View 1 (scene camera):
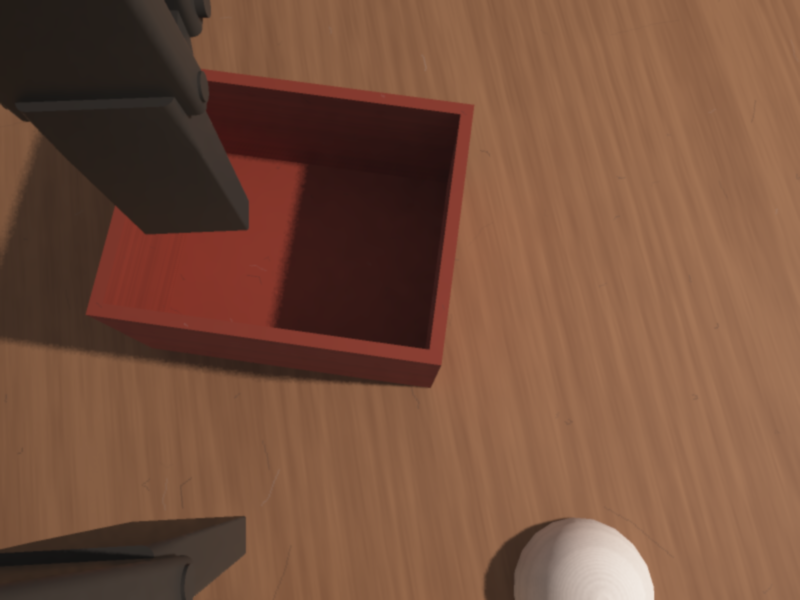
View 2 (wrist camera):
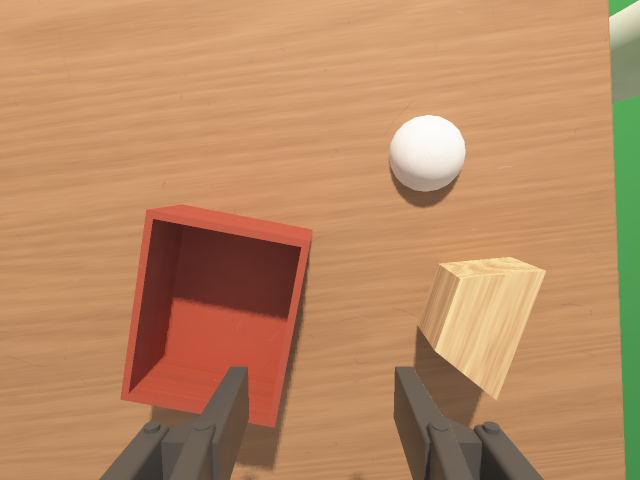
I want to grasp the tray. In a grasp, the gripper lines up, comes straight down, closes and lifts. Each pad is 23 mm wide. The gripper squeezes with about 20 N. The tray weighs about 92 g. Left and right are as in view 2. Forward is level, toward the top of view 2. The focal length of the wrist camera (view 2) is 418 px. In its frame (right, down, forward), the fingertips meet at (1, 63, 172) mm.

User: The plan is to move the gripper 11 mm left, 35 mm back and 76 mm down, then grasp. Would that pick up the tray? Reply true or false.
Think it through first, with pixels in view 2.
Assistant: Open fingertips: (253, 385) and (353, 385)
Their height above the table: 29 mm
Way in: a finger hits the tray at (246, 415).
Answer: false

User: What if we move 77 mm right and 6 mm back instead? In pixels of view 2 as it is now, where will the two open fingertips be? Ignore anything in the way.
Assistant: (434, 407) and (579, 408)

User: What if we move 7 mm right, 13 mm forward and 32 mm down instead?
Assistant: (273, 335) and (397, 335)

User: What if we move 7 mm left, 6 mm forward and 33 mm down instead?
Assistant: (245, 347) and (367, 347)

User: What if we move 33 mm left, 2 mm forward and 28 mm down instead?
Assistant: (188, 360) and (314, 360)
